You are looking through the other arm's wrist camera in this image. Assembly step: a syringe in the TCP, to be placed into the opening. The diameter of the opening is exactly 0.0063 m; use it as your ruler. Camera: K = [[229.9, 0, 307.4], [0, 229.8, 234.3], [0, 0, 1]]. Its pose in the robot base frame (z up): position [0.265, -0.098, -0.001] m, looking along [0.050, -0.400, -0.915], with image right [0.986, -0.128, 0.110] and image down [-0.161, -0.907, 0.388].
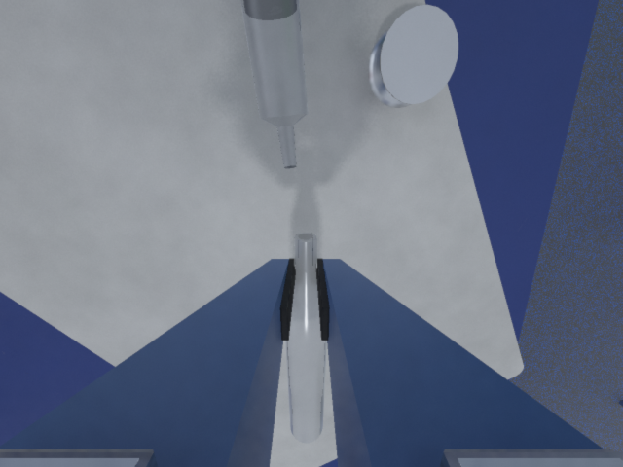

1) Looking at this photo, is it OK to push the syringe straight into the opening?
Not yet. Tilt the syringe's back end 5° right and 3° away from the camera, pivoting on its leading end. Move the syringe 5.6 mm right and 0.8 mm toward the camera. Then slide it straight in.
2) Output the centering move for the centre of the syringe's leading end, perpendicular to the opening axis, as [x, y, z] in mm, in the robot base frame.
[5.5, -0.7, 1.1]
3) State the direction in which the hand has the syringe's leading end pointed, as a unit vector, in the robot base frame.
[-0.03, -1.00, -0.06]
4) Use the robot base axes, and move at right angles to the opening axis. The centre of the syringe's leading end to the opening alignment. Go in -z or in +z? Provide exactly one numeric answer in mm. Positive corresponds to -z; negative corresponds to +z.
-1.1
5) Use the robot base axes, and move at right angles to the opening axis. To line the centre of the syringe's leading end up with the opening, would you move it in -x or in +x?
+x
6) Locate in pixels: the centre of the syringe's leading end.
(290, 167)
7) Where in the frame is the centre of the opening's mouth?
(305, 236)
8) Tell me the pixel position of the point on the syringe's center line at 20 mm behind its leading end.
(282, 105)
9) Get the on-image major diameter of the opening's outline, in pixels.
15
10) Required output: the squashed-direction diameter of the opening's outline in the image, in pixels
6
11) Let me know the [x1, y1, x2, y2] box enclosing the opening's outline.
[298, 233, 313, 239]
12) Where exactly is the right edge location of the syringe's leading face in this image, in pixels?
(296, 166)
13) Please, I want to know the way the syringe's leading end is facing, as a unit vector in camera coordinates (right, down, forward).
[0.09, 0.89, 0.46]
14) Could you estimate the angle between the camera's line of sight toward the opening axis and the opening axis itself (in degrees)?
65
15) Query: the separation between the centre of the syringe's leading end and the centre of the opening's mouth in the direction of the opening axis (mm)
27.8
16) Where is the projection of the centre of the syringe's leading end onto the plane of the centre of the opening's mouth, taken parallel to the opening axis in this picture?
(292, 235)
